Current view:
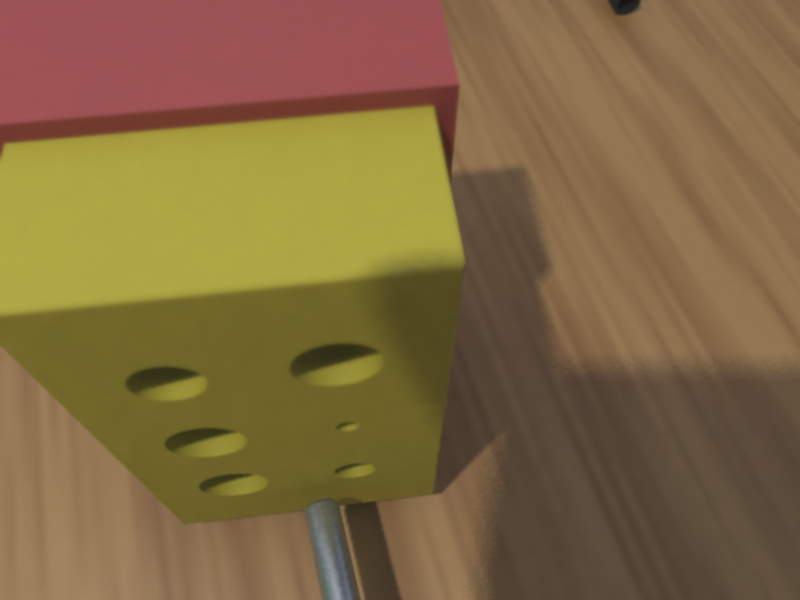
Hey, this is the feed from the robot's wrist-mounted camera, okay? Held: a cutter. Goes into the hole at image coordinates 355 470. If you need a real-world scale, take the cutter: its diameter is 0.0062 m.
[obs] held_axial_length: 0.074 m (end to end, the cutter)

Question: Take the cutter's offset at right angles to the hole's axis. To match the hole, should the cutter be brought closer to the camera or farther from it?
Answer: Closer
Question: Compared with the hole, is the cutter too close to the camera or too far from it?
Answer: Too far
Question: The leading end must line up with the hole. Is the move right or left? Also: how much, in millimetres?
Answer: Right, 6.4 mm
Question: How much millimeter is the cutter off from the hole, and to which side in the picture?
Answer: 6.4 mm to the left
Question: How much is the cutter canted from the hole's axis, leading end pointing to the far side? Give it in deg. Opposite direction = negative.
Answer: 1
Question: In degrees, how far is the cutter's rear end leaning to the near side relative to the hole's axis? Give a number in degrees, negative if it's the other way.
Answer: 1
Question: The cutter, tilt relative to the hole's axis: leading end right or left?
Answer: Left
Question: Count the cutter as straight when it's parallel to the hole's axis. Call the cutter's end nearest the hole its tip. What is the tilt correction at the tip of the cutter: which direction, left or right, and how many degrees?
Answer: Right, 8°
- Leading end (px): (320, 503)
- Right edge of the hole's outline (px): (374, 468)
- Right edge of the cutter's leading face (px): (334, 500)
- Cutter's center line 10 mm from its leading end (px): (333, 560)
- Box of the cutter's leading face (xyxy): [306, 498, 334, 508]
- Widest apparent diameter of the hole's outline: 40 px
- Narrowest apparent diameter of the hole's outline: 12 px
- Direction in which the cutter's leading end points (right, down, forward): [-0.26, -0.83, 0.50]
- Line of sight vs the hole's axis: 72 deg
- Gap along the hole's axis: 3.0 mm
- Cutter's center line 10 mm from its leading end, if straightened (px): (324, 562)
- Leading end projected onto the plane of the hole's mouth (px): (319, 487)
